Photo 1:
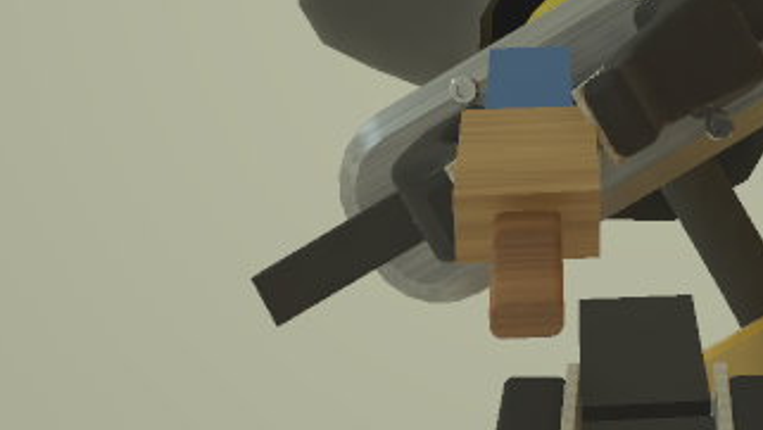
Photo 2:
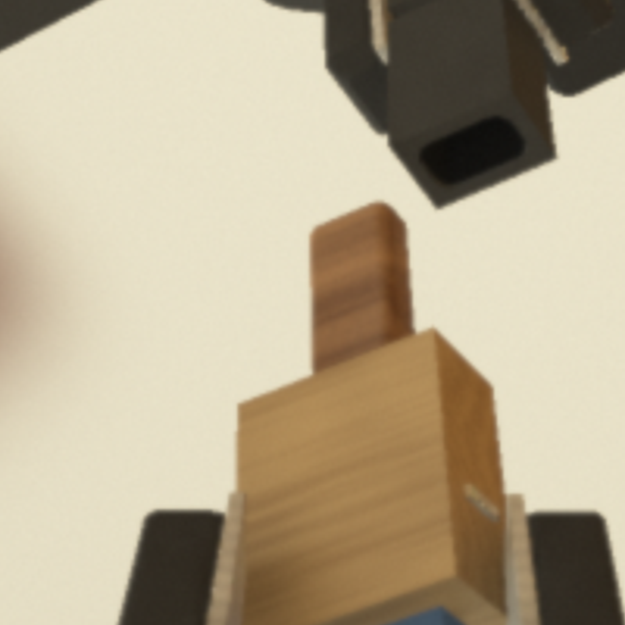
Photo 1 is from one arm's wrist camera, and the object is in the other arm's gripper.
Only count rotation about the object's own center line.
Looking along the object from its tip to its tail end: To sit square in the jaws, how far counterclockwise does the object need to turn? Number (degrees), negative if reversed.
31
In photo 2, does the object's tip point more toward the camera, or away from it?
away
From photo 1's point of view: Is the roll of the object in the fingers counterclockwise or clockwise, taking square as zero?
clockwise
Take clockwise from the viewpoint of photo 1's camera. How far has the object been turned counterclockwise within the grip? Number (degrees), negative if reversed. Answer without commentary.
-31
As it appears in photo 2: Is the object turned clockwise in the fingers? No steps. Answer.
no
